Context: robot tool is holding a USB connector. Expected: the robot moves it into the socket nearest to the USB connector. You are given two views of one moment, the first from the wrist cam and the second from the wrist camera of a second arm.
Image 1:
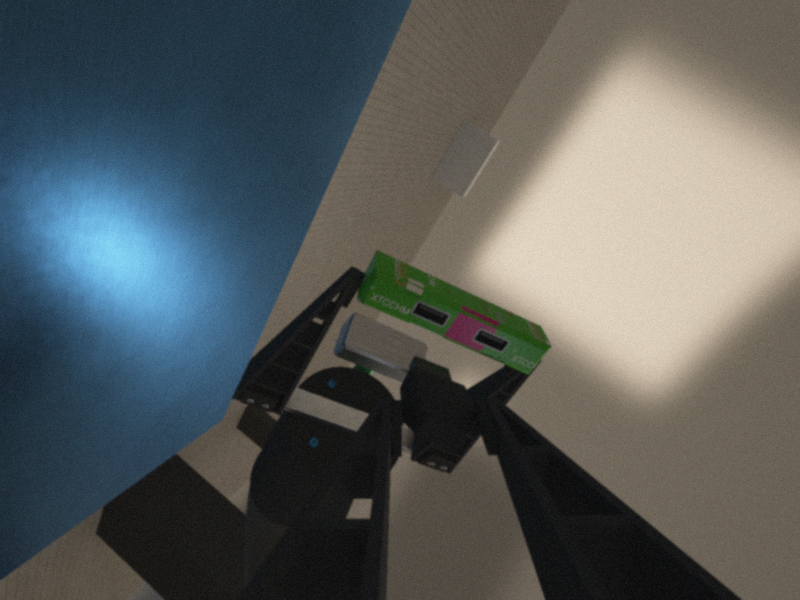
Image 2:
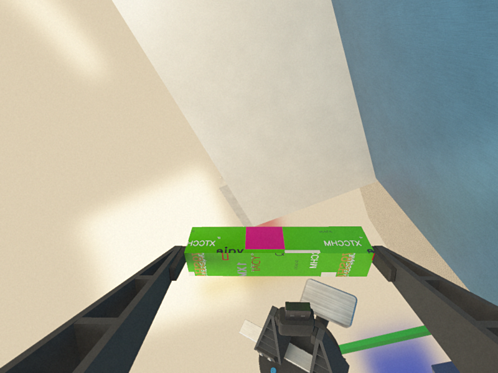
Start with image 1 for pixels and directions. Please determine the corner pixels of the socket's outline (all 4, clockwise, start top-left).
[418, 302], [449, 315], [442, 325], [412, 312]
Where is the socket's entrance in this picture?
[430, 314]
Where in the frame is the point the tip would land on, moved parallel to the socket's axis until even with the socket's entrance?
[424, 326]
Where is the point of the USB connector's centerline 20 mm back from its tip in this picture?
[436, 404]
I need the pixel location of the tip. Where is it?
[428, 367]
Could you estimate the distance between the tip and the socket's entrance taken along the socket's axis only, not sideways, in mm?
23.8
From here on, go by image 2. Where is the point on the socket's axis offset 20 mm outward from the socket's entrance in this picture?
[297, 291]
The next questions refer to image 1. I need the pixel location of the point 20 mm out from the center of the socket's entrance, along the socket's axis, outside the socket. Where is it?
[435, 347]
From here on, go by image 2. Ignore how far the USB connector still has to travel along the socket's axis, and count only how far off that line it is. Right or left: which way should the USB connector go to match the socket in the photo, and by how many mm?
Left, 1.0 mm
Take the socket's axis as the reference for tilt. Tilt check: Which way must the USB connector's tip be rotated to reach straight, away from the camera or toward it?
The tip must be rotated 10° away from the camera.
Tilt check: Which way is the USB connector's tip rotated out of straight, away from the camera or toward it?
The tip is rotated 10° toward the camera.
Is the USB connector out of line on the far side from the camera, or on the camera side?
On the camera side, 5.4 mm.
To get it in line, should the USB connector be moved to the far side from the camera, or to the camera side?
To the far side from the camera, 5.4 mm.
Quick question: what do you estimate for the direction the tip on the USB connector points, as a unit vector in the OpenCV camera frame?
[-0.07, -0.73, -0.68]
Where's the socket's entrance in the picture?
[301, 264]
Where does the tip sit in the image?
[297, 306]
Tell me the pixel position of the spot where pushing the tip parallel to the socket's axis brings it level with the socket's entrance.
[302, 274]
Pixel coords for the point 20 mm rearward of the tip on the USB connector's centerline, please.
[295, 321]
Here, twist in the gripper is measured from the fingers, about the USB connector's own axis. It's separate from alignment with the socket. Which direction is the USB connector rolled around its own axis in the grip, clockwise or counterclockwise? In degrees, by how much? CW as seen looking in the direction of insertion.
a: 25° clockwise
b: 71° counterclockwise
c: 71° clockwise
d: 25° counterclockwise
a
